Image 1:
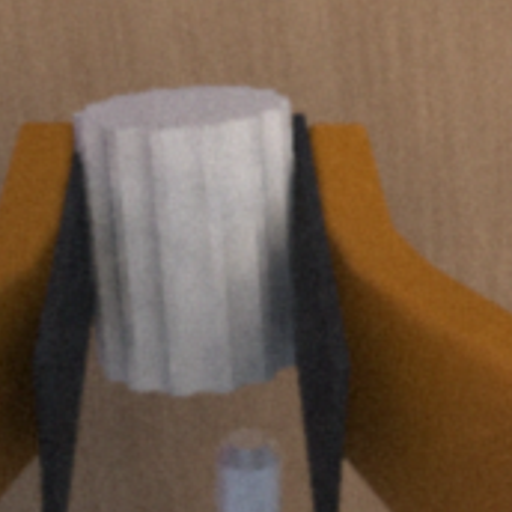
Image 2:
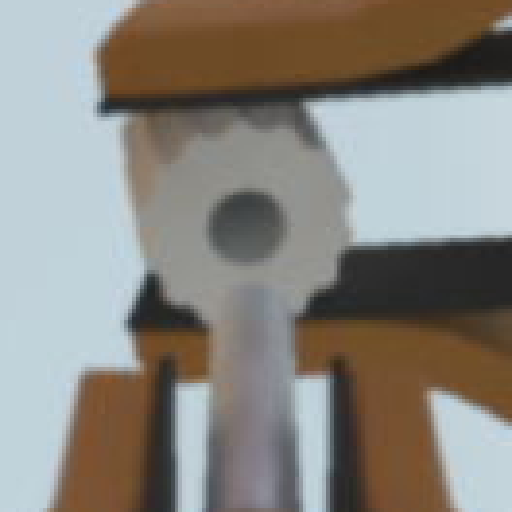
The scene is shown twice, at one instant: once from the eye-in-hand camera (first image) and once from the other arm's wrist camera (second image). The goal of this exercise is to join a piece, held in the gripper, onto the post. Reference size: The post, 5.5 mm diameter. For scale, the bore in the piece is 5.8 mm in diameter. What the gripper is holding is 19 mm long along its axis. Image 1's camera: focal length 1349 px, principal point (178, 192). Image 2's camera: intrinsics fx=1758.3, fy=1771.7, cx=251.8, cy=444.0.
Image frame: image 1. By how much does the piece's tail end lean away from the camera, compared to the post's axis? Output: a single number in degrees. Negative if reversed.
7
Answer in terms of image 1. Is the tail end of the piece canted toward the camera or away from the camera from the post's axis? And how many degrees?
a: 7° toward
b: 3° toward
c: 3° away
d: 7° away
d
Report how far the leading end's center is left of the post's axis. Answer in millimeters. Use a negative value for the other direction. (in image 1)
3.5
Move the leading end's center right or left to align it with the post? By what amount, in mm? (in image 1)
Right, 3.5 mm
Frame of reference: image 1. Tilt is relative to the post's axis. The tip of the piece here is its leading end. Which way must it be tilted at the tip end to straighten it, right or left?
left
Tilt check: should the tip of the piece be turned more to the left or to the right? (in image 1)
left
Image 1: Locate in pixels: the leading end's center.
(200, 353)
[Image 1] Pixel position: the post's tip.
(248, 438)
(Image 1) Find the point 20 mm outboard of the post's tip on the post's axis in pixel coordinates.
(244, 205)
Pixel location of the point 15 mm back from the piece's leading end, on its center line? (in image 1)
(185, 164)
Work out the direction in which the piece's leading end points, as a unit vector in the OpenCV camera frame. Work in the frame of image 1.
[0.08, 0.96, 0.26]
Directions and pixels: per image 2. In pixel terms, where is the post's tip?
(252, 314)
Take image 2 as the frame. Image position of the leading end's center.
(247, 228)
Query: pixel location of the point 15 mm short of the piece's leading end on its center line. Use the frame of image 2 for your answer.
(223, 158)
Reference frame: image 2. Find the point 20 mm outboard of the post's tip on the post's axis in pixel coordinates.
(252, 218)
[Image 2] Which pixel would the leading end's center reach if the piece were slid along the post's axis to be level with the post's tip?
(247, 266)
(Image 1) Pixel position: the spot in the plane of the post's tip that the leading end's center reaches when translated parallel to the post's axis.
(203, 439)
